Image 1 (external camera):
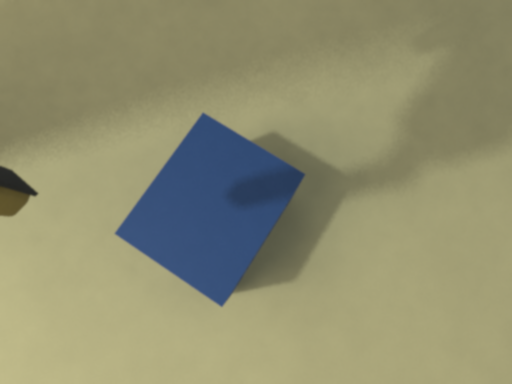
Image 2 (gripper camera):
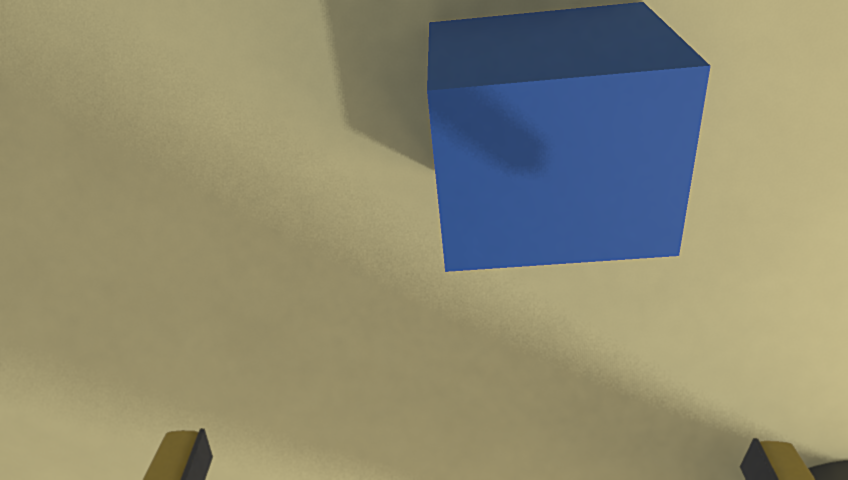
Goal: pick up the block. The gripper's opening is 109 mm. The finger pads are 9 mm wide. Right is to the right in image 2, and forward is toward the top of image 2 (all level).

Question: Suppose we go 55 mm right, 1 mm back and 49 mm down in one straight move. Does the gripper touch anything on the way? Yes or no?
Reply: No
